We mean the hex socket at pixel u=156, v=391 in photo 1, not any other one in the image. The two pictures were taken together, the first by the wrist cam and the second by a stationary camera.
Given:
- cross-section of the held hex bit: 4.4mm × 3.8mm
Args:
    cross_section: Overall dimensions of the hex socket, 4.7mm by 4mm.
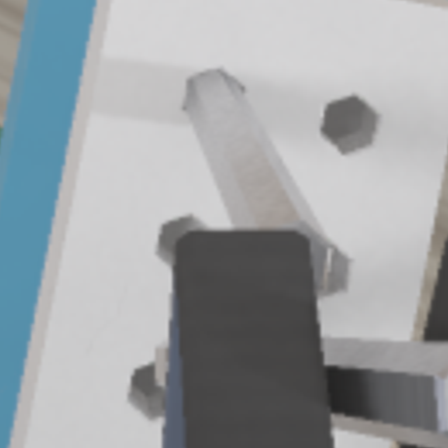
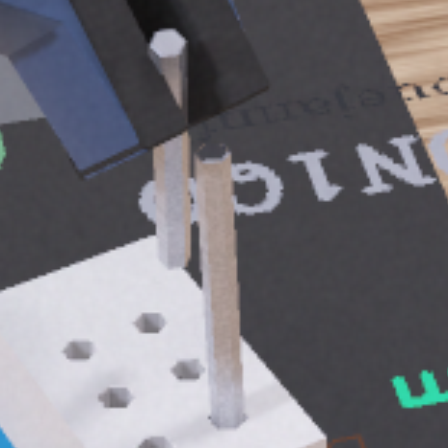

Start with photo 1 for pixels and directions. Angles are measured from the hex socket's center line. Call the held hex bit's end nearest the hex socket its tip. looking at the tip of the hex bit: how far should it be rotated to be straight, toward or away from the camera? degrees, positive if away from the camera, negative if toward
-15°

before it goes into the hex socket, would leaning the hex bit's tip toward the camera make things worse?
no

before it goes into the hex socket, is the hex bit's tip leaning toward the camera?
no

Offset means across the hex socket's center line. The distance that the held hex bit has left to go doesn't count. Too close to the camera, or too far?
Too close.

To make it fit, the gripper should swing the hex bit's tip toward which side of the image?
Right

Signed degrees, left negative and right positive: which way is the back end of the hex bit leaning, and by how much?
+14°

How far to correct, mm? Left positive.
2.1 mm

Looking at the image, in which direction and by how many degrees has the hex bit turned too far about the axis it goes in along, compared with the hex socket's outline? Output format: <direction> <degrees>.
counterclockwise 11

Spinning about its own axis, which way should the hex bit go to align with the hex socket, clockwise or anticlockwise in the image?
It should go clockwise.

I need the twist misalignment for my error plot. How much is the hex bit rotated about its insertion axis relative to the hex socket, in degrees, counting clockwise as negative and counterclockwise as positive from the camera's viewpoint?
11°
